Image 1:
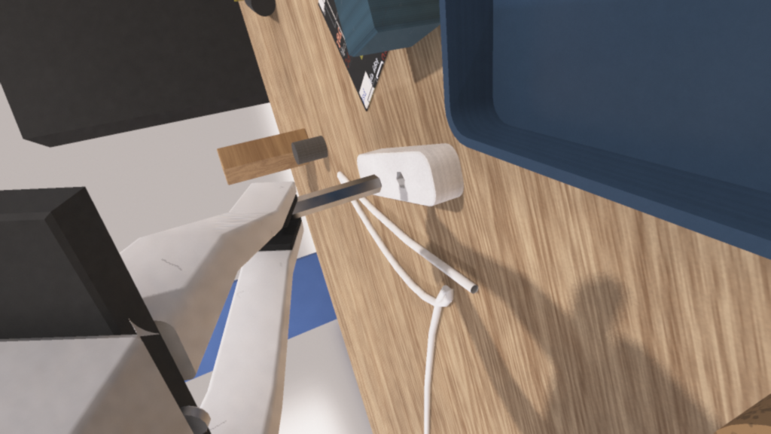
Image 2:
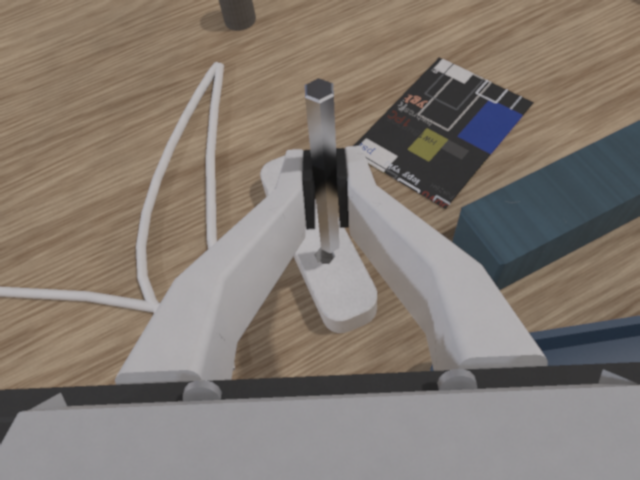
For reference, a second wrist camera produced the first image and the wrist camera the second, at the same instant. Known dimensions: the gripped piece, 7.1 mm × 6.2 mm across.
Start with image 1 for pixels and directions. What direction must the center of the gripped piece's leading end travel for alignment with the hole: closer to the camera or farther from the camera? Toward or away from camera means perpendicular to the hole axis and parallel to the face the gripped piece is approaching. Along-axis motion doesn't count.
Farther
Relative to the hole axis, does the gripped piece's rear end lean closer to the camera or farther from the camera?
Closer
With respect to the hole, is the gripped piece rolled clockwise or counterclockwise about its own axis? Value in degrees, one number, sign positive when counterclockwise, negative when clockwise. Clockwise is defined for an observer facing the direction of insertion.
-21
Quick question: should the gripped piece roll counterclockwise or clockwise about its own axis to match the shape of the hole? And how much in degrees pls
21 degrees counterclockwise
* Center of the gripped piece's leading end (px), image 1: [378, 182]
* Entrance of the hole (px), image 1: [400, 179]
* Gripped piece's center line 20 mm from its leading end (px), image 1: [329, 197]
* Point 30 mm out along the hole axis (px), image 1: [329, 201]
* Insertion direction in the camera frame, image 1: [0.89, -0.30, 0.34]
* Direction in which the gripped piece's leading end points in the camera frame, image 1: [0.87, -0.30, 0.40]
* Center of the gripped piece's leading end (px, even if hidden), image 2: [330, 244]
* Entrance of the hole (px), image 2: [324, 255]
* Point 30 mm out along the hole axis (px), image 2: [317, 209]
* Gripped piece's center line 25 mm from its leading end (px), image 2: [327, 206]
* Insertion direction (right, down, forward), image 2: [0.08, 0.50, 0.86]
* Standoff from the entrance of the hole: 10.3 mm
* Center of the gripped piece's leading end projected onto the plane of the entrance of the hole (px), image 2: [331, 258]
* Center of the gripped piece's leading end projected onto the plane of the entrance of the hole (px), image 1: [402, 175]
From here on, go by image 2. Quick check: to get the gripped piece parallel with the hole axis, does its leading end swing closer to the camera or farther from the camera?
Closer
